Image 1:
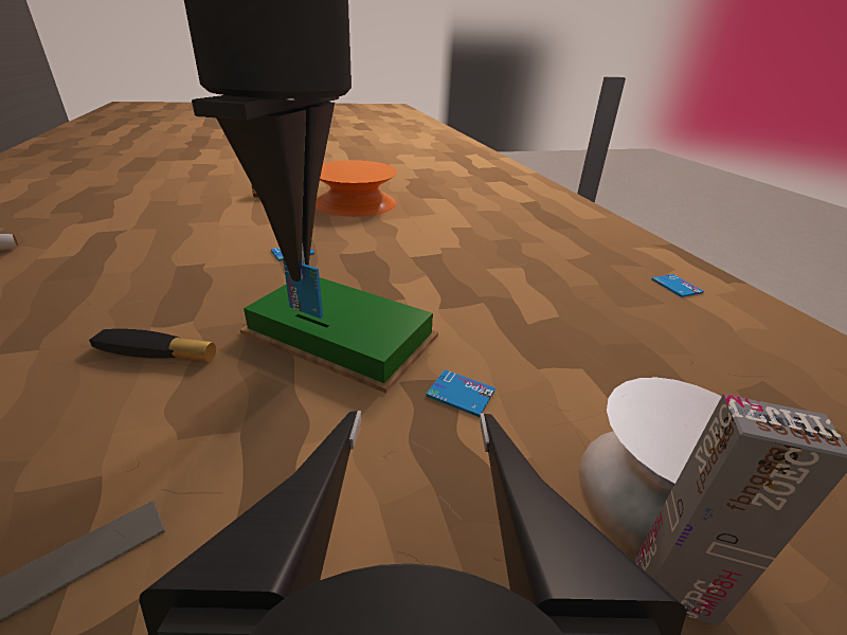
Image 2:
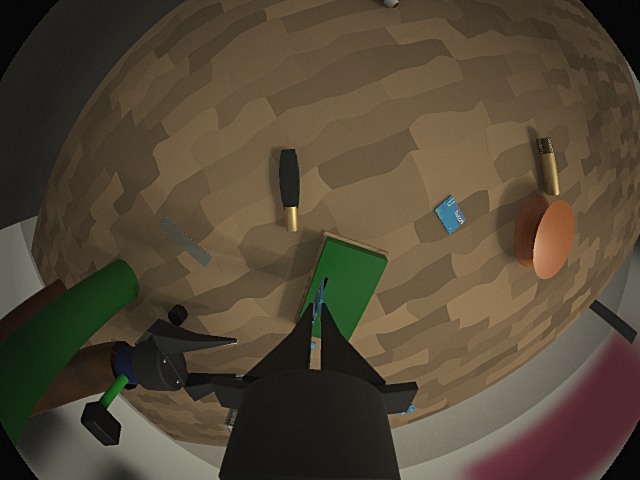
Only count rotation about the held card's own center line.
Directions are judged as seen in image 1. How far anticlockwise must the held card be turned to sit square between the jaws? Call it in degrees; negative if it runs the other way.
18

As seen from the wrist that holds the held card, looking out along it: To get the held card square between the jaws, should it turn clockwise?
no
